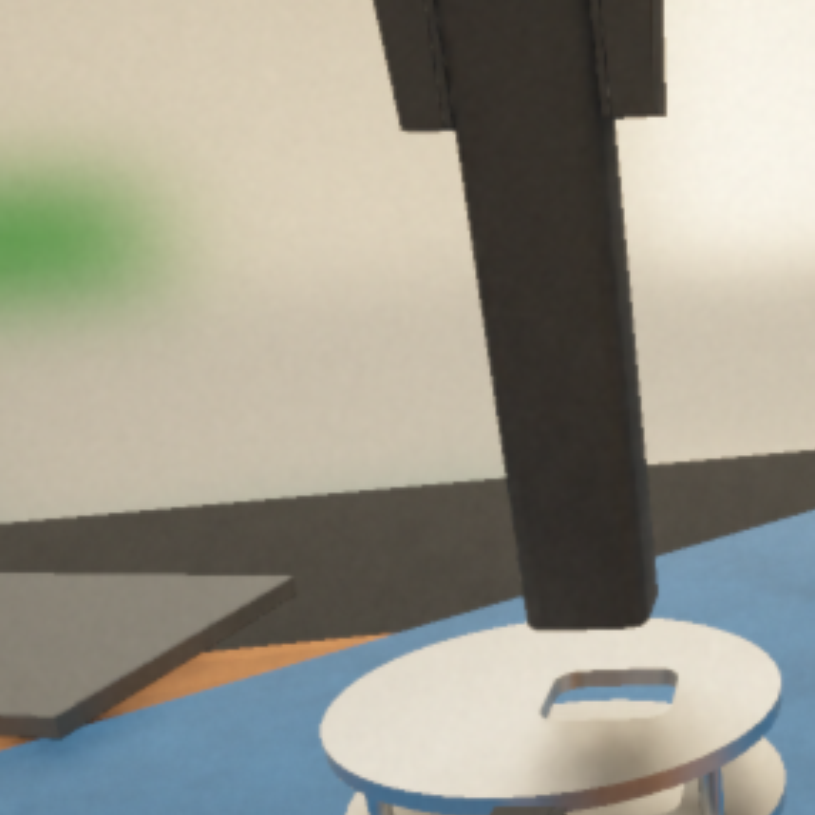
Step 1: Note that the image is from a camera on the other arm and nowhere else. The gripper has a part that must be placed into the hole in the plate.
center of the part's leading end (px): [594, 610]
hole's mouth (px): [610, 693]
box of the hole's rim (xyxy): [534, 666, 681, 722]
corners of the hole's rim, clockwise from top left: [558, 671], [681, 666], [668, 717], [534, 722]
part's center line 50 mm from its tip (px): [565, 358]
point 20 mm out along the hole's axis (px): [600, 604]
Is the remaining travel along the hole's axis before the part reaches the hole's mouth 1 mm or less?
no
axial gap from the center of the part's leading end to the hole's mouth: 18.8 mm
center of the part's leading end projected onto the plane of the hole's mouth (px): [605, 694]
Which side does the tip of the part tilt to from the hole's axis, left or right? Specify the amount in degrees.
0 degrees
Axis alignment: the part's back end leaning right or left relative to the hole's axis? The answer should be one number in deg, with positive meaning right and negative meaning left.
0
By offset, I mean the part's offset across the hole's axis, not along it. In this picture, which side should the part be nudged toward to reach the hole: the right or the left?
It should be nudged toward the right.
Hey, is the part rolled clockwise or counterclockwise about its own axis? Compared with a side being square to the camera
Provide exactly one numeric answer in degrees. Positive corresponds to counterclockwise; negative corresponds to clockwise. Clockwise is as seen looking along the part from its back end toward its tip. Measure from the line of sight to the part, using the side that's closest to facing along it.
-11
